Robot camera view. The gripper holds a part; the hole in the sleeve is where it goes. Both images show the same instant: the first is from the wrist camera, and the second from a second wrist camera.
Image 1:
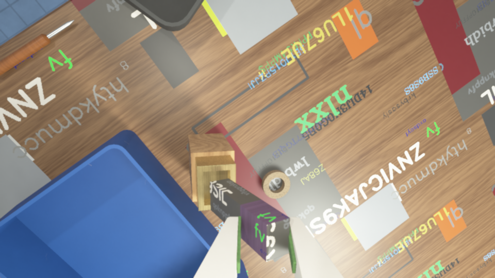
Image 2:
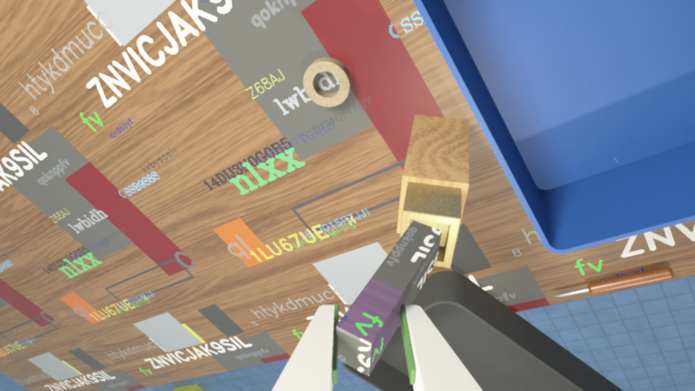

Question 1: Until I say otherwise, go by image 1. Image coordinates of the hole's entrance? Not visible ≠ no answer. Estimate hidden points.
(217, 187)
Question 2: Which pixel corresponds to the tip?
(219, 193)
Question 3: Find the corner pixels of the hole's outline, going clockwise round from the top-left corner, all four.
(203, 171), (230, 170), (230, 203), (204, 205)
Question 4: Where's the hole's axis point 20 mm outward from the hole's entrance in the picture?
(221, 201)
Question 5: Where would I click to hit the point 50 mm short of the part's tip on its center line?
(266, 230)
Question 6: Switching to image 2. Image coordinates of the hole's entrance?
(427, 241)
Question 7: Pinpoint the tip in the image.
(425, 240)
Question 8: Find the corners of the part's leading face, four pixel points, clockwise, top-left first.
(415, 220), (441, 230), (435, 259), (411, 250)
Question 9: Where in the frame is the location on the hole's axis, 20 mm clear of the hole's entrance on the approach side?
(423, 276)
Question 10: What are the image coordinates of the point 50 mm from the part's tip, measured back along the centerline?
(367, 329)
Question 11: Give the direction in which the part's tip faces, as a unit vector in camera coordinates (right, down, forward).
[0.51, -0.52, 0.68]
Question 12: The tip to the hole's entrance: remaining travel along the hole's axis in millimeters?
2.8 mm
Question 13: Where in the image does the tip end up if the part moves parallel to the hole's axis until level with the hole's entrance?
(426, 236)
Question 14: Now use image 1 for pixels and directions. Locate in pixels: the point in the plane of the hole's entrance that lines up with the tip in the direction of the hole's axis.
(218, 191)
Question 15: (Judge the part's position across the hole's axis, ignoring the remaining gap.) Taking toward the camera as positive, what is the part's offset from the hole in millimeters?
-2.8 mm
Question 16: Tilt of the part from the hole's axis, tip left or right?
left
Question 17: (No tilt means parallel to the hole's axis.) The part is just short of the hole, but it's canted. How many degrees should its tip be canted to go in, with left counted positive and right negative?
-18°
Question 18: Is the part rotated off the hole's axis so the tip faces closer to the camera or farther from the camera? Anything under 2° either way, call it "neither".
closer
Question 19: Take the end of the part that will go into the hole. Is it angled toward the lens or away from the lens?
Toward the lens
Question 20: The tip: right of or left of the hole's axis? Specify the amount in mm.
right, 0.1 mm
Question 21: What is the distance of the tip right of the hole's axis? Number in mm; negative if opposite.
0.1
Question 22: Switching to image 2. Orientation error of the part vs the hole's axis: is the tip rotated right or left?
right
